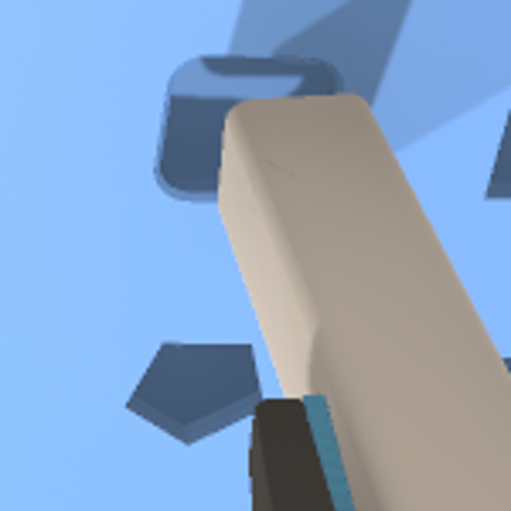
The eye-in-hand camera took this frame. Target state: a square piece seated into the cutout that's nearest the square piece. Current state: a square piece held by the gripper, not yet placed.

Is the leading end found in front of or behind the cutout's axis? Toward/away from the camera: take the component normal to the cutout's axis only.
behind
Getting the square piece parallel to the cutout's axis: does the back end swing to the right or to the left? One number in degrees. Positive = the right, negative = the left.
-3
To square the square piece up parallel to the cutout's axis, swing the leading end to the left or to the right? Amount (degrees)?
3° right
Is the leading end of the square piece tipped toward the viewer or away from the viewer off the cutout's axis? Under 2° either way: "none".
none
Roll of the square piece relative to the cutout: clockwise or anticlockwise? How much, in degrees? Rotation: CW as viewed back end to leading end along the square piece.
4° anticlockwise
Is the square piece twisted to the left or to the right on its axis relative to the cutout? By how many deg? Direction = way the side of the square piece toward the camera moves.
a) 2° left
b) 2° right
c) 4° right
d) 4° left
d
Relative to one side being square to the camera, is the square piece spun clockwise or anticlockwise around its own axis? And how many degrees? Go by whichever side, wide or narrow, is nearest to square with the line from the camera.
25° clockwise
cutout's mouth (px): x=248, y=131
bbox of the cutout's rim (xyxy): [156, 57, 343, 200]
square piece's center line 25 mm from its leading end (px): x=349, y=287
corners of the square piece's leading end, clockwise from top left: x=230, y=101, x=366, y=94, x=349, y=205, x=219, y=214
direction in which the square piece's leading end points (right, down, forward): [-0.17, -0.52, 0.84]
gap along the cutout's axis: 4 mm
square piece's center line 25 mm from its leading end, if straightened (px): x=335, y=287
